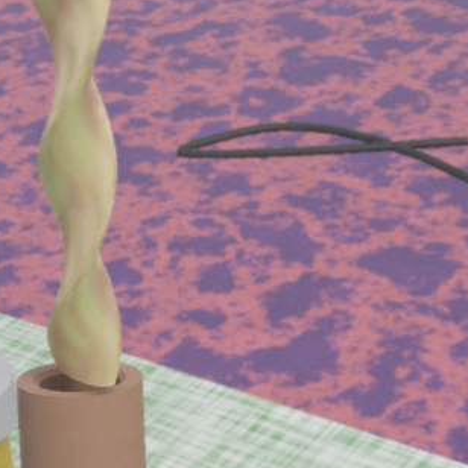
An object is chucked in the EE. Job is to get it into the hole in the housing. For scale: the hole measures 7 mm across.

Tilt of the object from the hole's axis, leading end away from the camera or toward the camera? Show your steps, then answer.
If it were straight, the object would be seen about 74° from end-on
It's seen about 56° from end-on
Its tail end leans 74 - 56 = 18° toward the camera, so its leading end points away from the camera
So: away
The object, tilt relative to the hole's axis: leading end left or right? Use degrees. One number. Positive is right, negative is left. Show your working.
Leading end at [85, 372]
30 mm back along its center line: [71, 32]
If it were straight, that would be at [69, 9]
The difference has a component of 0.7 px right
At about 12.98 px/mm, that's 0.7 / 12.98 = 0.1 mm
Its tail end leans asin(0.1 / 30) = 0° that way
So: 0
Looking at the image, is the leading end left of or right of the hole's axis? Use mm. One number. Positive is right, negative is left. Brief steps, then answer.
Leading end at [85, 372], hole at [79, 377]
Gap along the axis ≈ 1.4 mm
Pushed straight in, it lands at [86, 388]
Its miss has a component of 6.2 px right
Scale that way ≈ 11.88 px/mm
Offset = 6.2 / 11.88 = 0.5 mm
So: 0.5
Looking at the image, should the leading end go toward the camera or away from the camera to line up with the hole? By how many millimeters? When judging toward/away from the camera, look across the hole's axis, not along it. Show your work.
Leading end at [85, 372], hole at [79, 377]
Gap along the axis ≈ 1.4 mm
Pushed straight in, it lands at [86, 388]
Its miss has a component of 10.8 px toward the camera
Scale that way ≈ 3.49 px/mm
Offset = 10.8 / 3.49 = 3.1 mm
So: away, 3.1 mm
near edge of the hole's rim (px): [80, 390]
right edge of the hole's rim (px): [120, 375]
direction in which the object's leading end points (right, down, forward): [0.01, 0.90, 0.43]
